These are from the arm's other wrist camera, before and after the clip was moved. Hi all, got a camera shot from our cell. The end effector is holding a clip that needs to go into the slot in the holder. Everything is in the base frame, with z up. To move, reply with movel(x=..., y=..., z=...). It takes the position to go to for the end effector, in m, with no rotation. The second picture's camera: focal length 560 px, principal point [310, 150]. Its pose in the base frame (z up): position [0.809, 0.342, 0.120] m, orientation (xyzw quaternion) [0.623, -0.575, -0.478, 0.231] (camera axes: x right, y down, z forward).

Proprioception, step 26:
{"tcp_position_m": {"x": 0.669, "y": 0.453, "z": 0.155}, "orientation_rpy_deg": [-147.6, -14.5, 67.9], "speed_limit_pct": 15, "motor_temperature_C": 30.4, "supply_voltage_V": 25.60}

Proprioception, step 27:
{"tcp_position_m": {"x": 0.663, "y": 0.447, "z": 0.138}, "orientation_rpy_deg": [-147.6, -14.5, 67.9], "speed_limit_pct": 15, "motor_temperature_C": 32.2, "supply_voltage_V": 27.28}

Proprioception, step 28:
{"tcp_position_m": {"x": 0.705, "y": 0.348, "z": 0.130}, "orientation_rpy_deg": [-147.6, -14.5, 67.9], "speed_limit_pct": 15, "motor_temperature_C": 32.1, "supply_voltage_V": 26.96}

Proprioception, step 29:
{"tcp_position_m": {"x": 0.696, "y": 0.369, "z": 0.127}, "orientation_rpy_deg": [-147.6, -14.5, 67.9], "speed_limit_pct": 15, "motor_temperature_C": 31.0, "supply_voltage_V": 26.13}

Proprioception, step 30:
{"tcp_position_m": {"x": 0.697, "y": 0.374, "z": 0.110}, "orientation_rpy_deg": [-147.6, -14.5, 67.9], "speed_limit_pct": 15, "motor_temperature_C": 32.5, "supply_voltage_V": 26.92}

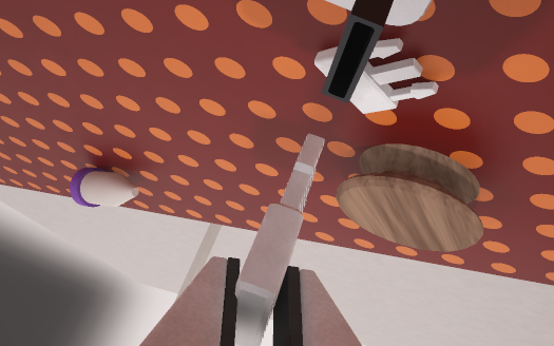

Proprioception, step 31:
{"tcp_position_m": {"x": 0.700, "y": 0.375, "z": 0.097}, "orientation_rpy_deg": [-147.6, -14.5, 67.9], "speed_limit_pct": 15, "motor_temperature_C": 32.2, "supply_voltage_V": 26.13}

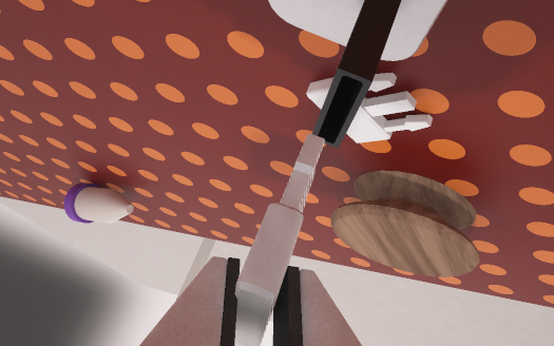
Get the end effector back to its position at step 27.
movel(x=0.663, y=0.447, z=0.138)
